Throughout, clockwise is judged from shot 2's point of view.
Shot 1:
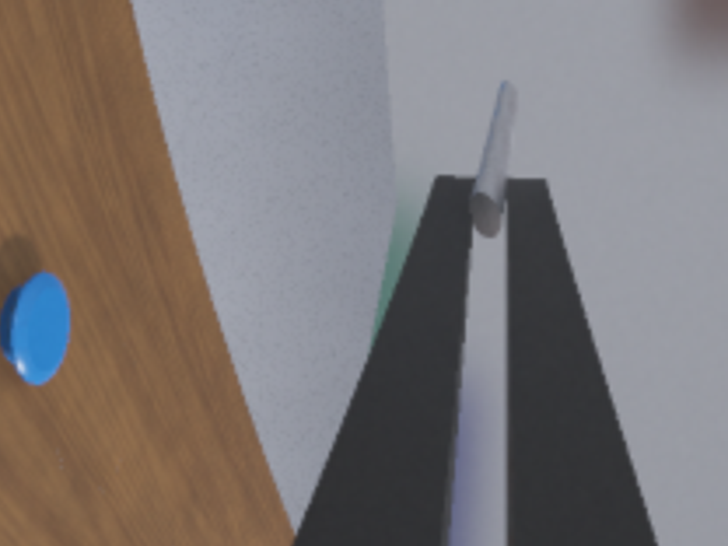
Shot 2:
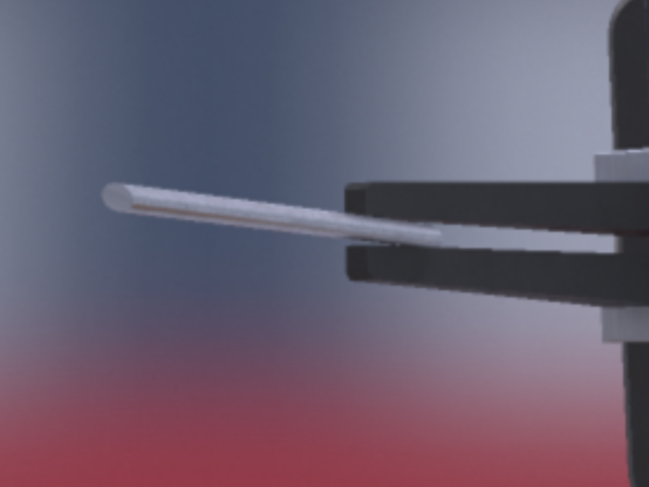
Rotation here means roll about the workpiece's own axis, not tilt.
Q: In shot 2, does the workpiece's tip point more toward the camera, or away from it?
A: toward
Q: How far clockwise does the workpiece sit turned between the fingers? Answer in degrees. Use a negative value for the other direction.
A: +19
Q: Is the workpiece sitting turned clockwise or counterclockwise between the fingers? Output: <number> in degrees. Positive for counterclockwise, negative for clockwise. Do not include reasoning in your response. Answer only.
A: -19
